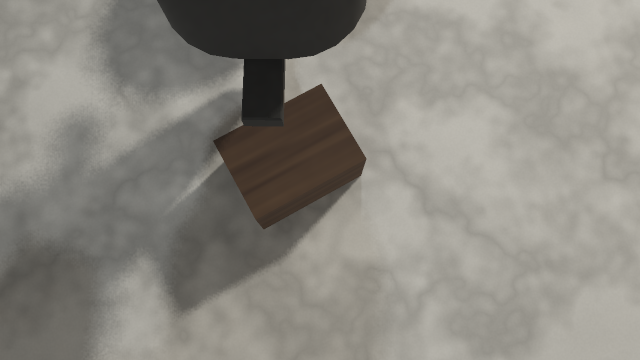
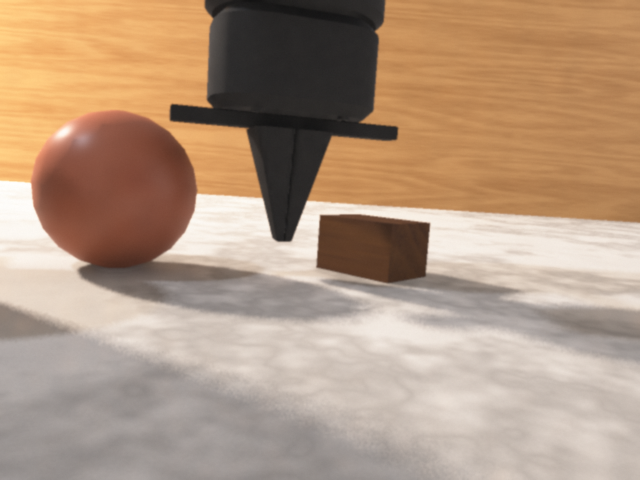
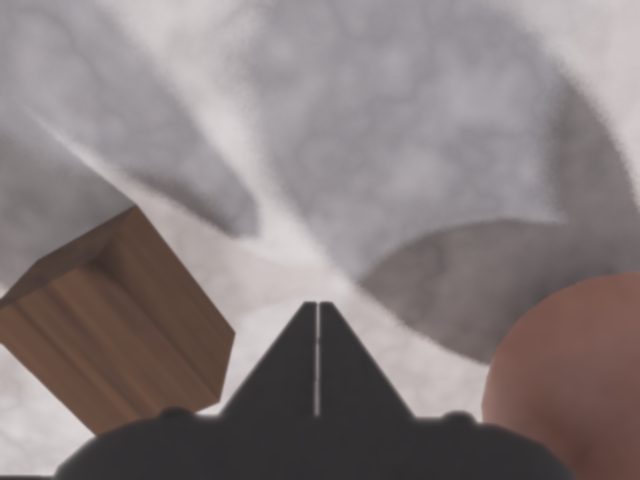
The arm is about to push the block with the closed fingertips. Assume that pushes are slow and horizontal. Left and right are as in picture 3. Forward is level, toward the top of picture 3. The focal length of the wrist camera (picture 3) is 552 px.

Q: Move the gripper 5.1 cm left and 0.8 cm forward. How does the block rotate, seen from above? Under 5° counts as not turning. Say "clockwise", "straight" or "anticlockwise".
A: anticlockwise
